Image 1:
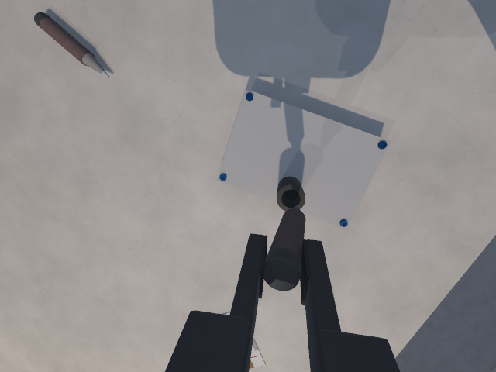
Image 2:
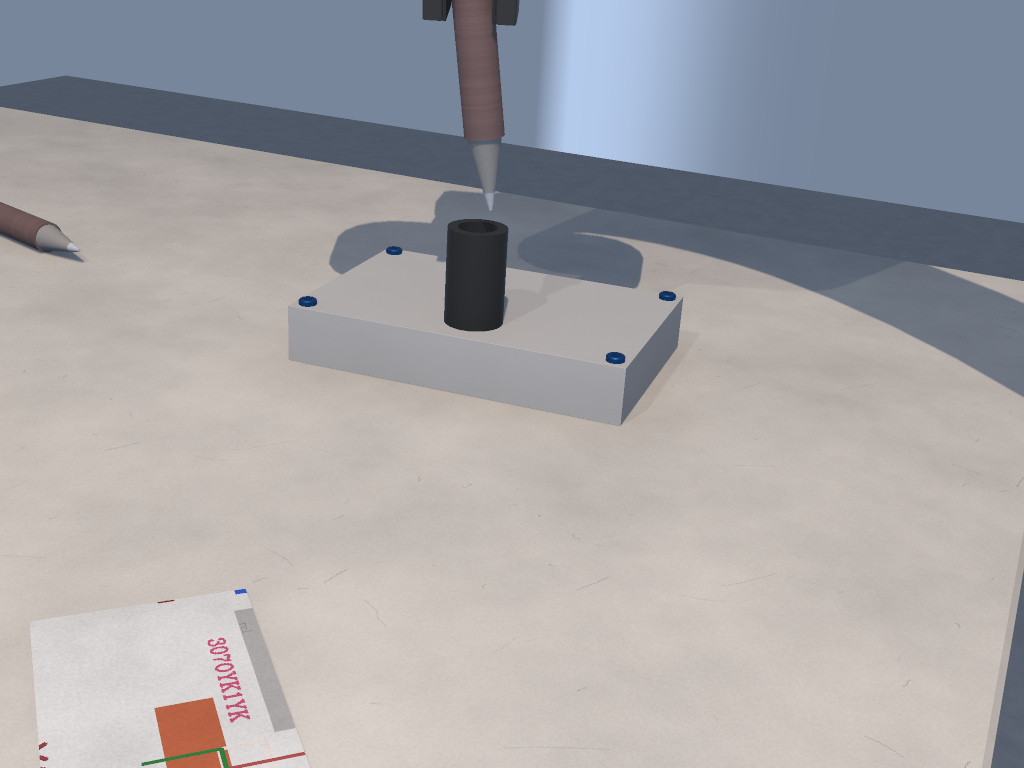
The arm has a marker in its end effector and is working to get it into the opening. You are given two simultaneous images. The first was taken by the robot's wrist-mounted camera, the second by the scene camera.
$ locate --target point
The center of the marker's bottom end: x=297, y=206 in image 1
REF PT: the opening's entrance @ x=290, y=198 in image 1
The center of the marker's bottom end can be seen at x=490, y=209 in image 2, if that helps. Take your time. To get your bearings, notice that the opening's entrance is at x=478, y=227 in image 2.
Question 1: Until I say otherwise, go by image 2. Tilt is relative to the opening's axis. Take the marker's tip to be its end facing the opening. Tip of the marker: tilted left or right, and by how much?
Right by 8°
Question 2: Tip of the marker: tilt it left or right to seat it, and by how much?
Left by 8°
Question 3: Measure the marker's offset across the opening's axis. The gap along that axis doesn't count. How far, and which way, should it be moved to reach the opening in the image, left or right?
4.3 mm left
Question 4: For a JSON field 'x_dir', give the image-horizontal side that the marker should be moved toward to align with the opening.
left
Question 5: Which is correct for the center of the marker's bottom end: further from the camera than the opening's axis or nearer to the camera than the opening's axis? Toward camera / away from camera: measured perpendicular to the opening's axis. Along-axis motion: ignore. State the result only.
nearer
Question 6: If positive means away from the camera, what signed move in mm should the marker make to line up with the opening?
+3.8 mm
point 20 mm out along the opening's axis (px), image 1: x=291, y=206
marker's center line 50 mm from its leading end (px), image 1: x=290, y=234
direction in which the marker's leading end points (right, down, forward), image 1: [0.25, -0.19, 0.95]
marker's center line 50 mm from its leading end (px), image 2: x=478, y=69
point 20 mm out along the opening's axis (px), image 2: x=480, y=173
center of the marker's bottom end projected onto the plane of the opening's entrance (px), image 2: x=489, y=230
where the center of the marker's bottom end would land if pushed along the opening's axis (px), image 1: x=296, y=203
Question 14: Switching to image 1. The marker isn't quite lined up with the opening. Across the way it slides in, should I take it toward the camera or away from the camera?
toward
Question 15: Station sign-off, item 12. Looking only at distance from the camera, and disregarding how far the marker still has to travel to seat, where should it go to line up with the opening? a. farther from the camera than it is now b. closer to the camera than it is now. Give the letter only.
b
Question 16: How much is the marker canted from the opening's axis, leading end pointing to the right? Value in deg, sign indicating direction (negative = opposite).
7
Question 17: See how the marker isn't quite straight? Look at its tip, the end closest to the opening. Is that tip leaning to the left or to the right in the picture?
Right
